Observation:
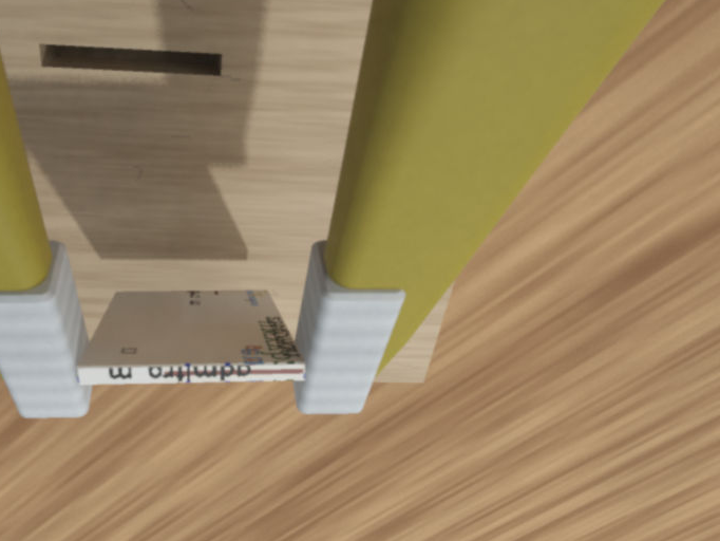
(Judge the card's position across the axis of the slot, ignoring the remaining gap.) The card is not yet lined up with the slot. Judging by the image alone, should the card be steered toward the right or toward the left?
Toward the left
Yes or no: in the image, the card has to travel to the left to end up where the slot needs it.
Yes
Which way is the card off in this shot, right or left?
It's off to the right.
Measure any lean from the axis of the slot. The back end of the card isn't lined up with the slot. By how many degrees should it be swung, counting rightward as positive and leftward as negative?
+2°
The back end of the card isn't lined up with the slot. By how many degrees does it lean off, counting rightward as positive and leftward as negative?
-2°
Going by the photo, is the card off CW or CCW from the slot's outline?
It's off 2° CCW.
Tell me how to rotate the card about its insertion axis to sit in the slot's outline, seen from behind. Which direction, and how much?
Clockwise, 2 degrees
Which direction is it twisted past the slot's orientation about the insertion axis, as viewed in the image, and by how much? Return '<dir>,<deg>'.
counterclockwise,2
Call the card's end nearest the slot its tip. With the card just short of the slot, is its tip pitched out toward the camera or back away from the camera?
Back away from the camera
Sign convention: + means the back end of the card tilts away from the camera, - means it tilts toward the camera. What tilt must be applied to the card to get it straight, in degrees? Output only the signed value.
+14
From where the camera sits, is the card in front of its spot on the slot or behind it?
behind
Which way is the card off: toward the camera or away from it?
Away from the camera, 30.7 mm.
